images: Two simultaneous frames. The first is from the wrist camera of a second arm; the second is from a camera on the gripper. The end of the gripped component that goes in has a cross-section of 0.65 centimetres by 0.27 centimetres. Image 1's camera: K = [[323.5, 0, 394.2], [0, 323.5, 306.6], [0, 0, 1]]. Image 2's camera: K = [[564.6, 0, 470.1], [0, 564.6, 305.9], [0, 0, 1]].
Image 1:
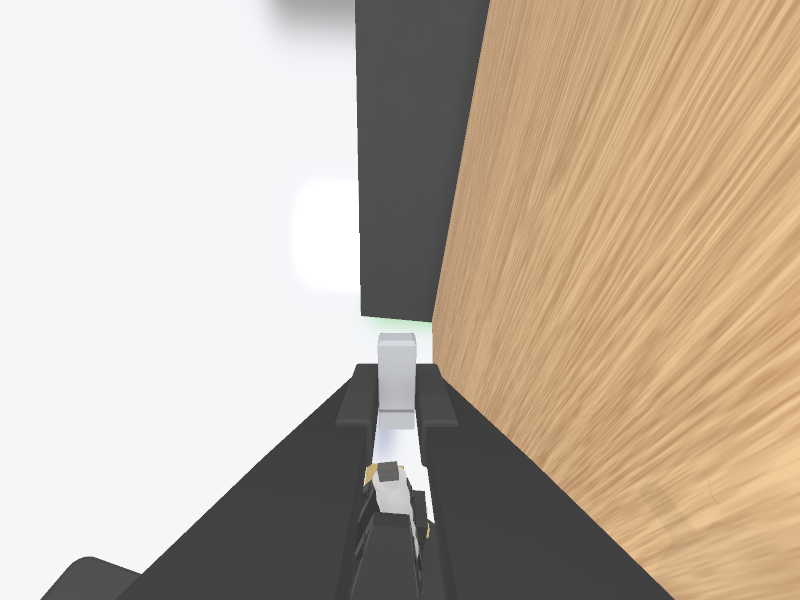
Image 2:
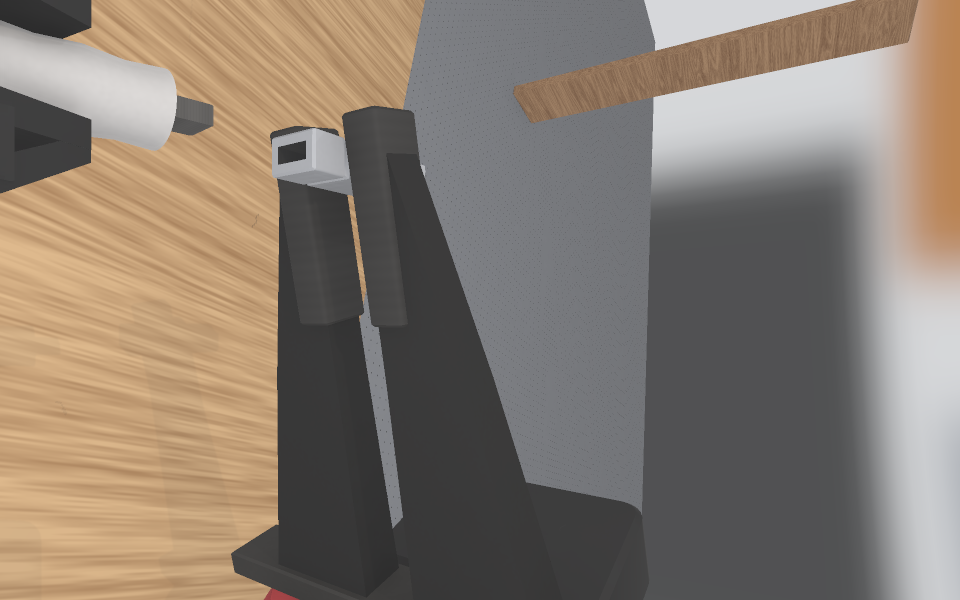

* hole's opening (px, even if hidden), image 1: (396, 422)
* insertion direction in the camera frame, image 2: [0.54, 0.00, 0.84]
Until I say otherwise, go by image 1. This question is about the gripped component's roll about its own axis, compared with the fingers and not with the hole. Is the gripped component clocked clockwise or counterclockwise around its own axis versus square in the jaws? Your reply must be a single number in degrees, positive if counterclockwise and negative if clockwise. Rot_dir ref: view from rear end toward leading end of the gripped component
0
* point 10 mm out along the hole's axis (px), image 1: (396, 447)
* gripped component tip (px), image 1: (386, 465)
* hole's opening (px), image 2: (291, 152)
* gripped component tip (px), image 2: (202, 121)
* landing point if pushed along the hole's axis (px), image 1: (386, 423)
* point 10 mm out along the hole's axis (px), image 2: (236, 137)
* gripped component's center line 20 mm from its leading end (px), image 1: (395, 508)
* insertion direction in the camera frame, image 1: [0.00, -0.93, -0.36]
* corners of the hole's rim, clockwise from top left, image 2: (277, 147), (305, 140), (305, 159), (277, 164)
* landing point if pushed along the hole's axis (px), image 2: (304, 151)
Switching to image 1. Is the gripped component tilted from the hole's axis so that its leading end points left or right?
left
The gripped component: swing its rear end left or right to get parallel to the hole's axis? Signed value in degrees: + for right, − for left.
-8
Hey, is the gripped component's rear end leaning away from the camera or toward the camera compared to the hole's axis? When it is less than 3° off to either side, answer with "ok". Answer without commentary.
ok
